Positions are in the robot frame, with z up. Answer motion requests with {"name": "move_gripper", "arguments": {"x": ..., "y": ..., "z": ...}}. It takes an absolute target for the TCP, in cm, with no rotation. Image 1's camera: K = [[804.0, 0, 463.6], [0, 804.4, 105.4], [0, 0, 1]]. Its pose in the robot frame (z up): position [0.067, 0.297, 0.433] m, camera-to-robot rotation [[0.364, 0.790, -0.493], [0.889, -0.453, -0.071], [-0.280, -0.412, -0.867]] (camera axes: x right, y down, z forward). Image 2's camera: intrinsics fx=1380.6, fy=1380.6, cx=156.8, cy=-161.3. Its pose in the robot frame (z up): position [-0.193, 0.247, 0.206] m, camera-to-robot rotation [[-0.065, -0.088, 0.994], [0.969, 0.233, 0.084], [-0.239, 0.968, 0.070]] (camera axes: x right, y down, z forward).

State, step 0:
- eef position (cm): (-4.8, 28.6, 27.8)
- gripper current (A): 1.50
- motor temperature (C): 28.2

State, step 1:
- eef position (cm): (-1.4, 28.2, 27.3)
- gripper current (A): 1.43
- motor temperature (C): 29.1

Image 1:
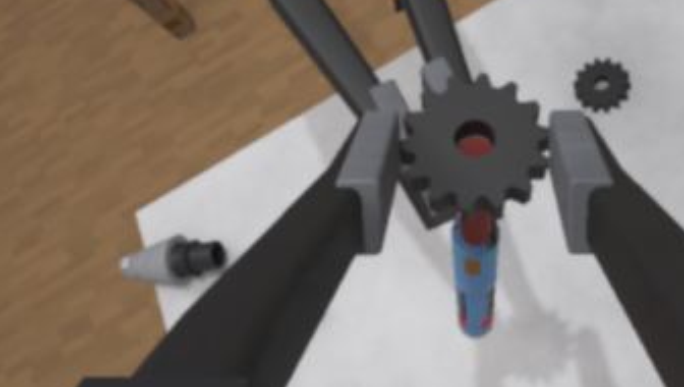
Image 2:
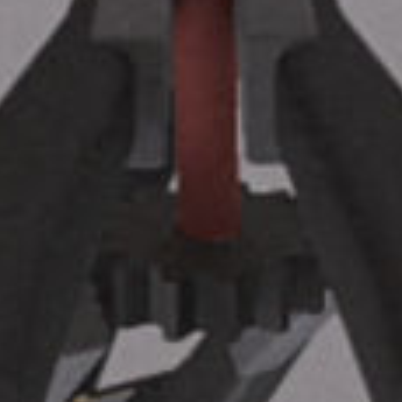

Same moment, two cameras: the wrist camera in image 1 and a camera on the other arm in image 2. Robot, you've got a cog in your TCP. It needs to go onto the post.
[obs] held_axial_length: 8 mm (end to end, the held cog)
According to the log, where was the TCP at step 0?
(-4.8, 28.6, 27.8)
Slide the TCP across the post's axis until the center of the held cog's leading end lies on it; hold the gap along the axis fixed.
{"name": "move_gripper", "arguments": {"x": -1.4, "y": 28.2, "z": 27.3}}
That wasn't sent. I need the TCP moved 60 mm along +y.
{"name": "move_gripper", "arguments": {"x": -1.4, "y": 34.2, "z": 27.3}}
